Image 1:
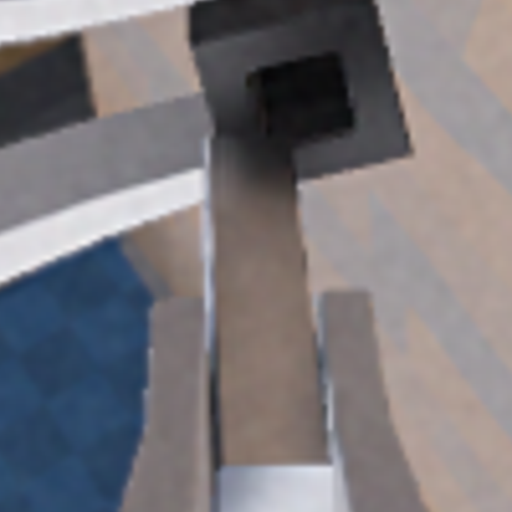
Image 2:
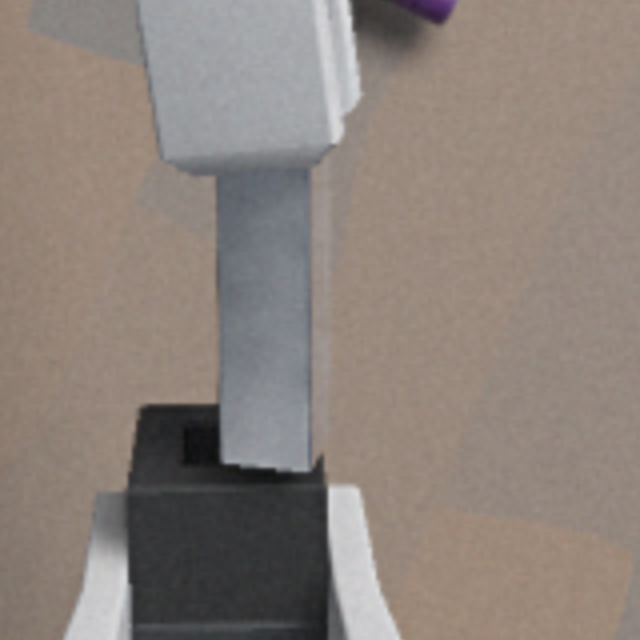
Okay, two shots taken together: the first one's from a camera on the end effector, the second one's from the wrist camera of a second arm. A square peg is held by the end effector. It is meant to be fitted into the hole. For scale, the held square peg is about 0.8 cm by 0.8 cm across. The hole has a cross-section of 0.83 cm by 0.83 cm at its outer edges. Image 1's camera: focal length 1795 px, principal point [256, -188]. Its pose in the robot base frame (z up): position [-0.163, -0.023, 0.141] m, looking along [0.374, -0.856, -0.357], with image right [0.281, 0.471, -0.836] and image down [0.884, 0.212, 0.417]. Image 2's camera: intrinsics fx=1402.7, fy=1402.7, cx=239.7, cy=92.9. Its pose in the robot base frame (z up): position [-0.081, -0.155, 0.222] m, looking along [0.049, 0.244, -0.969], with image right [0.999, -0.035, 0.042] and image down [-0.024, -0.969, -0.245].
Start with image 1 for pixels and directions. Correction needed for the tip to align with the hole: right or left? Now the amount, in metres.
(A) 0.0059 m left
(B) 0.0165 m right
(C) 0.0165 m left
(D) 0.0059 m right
D
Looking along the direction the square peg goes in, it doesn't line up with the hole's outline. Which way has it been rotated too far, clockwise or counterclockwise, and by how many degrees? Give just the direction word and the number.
clockwise 15
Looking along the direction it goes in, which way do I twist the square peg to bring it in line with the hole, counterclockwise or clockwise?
Twist it 15° counterclockwise.
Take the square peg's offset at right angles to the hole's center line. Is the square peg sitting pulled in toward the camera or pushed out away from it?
Pushed out away from the camera, 5.1 mm.
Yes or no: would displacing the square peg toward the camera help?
Yes
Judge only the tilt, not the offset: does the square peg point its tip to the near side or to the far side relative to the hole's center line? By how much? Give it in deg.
0°
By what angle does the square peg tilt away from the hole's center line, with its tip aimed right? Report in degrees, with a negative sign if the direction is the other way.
0
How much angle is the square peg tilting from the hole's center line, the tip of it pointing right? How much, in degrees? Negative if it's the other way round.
0
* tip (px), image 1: [246, 173]
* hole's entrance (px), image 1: [303, 102]
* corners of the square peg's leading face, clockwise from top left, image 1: [202, 135], [291, 135], [288, 210], [200, 211]
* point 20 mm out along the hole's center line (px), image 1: [322, 231]
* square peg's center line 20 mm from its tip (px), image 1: [258, 313]
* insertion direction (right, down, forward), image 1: [-0.05, -0.37, 0.93]
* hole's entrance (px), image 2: [226, 442]
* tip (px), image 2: [275, 446]
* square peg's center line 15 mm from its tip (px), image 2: [274, 282]
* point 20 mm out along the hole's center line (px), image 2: [223, 233]
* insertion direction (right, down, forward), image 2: [0.01, 0.98, 0.21]
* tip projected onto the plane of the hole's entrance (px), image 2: [275, 475]
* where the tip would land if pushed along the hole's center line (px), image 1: [244, 157]
